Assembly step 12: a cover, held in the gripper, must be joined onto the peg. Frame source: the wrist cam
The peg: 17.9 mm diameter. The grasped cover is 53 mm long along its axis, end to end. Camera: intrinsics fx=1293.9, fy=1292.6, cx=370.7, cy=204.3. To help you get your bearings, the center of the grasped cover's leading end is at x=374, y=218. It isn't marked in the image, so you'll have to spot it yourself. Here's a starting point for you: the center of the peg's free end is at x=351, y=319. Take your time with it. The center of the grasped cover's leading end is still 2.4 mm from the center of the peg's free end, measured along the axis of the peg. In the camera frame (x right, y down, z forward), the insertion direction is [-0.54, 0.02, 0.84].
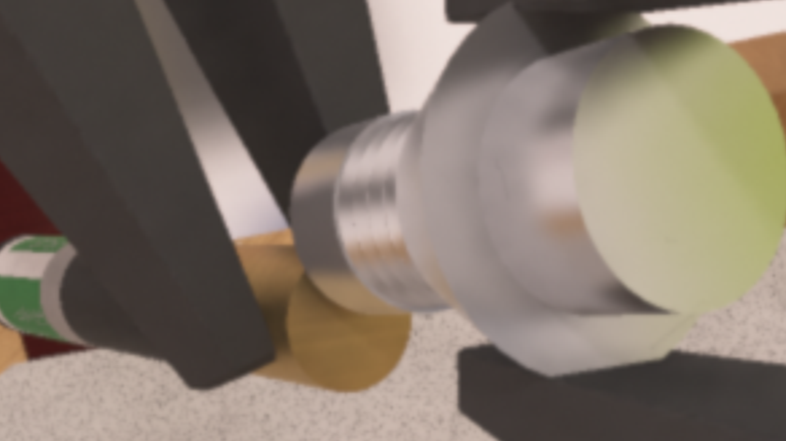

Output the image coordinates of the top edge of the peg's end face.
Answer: x=355, y=246

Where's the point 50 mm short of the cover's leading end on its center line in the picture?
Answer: x=661, y=171

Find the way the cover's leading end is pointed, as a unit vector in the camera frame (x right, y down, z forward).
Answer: [-0.50, 0.09, 0.86]

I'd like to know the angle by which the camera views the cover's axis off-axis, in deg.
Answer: 31°

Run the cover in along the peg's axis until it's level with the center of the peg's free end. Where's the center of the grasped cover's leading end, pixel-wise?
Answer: x=364, y=218

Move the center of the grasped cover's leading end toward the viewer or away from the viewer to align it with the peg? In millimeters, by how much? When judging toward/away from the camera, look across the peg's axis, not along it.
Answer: Toward, 1.1 mm

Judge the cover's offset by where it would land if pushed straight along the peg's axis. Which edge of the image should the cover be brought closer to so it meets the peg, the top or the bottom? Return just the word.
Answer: bottom

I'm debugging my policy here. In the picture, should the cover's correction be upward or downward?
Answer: Downward

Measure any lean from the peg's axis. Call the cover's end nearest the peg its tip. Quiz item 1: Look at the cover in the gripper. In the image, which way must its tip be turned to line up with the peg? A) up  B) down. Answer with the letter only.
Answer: A

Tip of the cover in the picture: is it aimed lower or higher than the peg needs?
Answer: lower

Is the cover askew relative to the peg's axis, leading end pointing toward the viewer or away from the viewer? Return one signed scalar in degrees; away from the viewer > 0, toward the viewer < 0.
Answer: 3

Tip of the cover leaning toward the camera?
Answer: No

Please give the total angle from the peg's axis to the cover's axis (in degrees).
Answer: 5°
